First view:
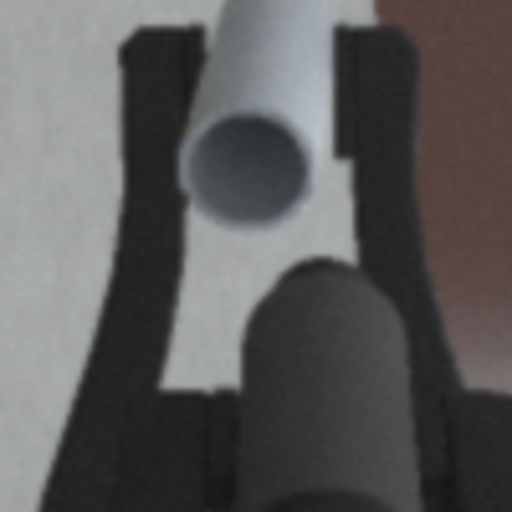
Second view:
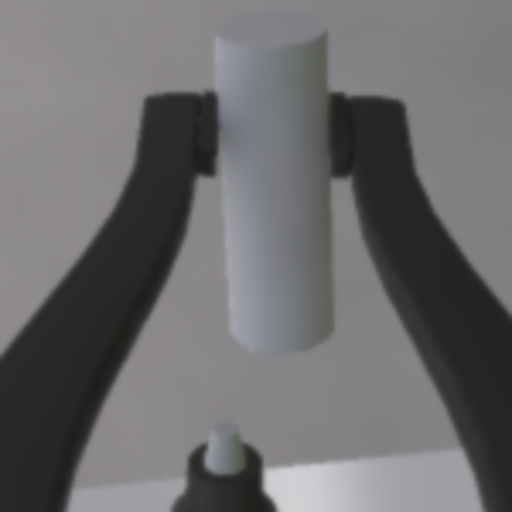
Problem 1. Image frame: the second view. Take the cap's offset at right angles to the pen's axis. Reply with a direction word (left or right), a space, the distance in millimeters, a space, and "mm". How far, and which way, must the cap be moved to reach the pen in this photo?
left 7.0 mm
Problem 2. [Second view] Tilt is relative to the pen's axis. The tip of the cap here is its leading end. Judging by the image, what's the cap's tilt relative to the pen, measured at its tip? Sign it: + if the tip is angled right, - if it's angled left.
4°
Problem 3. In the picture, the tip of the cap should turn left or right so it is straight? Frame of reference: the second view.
left
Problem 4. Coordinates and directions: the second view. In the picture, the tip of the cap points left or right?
right
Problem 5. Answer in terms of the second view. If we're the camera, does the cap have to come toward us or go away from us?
toward us
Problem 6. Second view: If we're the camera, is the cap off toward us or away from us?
away from us
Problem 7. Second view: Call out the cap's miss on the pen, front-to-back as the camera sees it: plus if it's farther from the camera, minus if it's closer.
+6.6 mm
